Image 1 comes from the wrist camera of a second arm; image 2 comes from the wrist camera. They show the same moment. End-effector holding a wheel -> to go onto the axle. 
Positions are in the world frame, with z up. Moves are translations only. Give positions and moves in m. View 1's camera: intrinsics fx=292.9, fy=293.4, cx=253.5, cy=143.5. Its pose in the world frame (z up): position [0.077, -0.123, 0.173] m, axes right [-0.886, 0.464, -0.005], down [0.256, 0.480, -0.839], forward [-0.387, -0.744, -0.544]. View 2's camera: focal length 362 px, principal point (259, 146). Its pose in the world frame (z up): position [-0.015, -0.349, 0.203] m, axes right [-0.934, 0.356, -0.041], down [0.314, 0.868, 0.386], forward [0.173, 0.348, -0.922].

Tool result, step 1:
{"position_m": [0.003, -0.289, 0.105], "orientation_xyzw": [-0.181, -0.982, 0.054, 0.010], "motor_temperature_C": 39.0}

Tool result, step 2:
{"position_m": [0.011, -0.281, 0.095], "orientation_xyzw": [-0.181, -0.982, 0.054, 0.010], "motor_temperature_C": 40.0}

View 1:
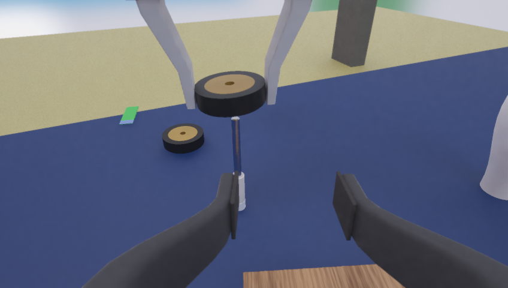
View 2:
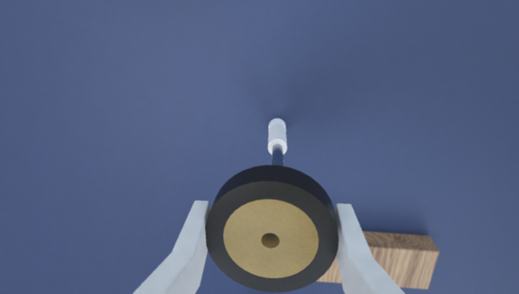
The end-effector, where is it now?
[0.011, -0.281, 0.095]
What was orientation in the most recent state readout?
[-0.181, -0.982, 0.054, 0.010]
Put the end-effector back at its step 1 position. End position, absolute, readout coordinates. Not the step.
[0.003, -0.289, 0.105]
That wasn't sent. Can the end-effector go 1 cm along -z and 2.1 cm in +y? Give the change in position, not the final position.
[0.000, 0.021, -0.010]
